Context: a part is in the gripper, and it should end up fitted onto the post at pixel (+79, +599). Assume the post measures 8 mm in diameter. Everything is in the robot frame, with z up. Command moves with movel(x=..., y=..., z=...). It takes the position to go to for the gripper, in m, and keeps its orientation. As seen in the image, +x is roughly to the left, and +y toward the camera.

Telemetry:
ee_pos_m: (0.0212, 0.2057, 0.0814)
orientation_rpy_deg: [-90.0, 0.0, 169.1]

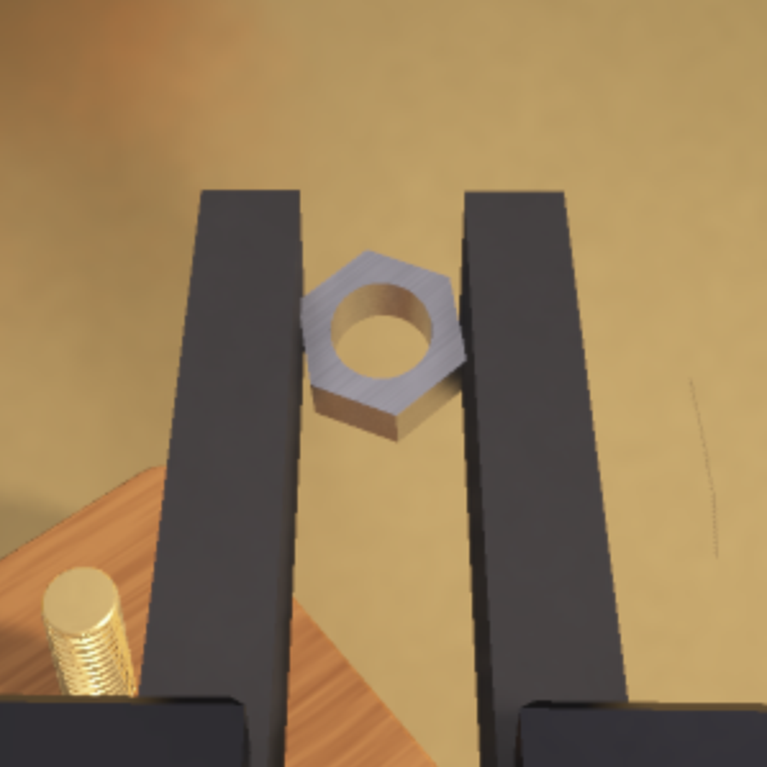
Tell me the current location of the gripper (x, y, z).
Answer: (0.0212, 0.2057, 0.0814)

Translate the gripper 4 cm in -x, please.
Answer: movel(x=-0.0188, y=0.2057, z=0.0814)
